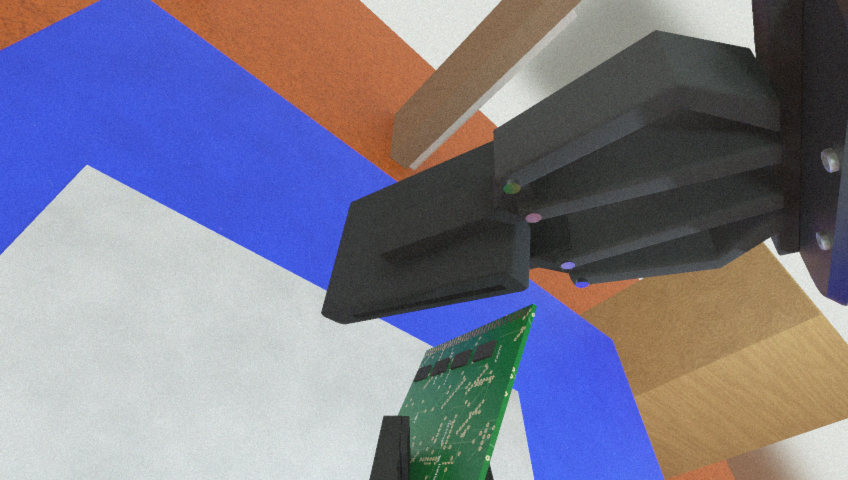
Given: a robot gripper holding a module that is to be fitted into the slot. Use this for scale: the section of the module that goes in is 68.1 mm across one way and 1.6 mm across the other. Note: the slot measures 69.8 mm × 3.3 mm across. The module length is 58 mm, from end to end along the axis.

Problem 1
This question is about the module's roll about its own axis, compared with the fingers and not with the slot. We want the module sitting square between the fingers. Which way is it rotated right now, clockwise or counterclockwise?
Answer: Right now it's rotated clockwise, by 31°.
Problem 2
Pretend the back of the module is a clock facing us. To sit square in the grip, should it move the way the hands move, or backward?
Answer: It should move backward, 31°.
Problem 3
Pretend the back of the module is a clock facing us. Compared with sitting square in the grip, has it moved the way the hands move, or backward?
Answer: It has moved the way the hands move, 31°.
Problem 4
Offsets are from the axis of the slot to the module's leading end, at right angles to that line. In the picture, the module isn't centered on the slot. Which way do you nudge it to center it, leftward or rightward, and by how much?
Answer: Leftward, 19.9 mm
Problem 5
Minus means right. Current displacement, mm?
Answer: -19.9 mm
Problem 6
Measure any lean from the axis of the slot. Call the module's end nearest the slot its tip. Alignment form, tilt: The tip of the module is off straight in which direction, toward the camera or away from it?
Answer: The tip is off straight by 9° away from the camera.
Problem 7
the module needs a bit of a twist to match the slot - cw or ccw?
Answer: cw
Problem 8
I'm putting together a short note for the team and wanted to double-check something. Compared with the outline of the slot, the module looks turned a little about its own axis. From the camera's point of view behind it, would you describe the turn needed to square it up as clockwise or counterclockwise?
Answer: Clockwise
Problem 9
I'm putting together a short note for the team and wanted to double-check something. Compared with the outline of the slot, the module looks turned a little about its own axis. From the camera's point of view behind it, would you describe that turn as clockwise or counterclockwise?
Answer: Counterclockwise
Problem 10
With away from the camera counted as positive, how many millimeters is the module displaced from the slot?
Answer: 6.1 mm
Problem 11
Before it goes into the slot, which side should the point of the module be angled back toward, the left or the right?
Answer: It should be angled back toward the left.
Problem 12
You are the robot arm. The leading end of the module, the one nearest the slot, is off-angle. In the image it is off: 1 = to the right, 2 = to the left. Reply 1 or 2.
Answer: 1
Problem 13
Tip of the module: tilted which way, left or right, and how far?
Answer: 15° to the right
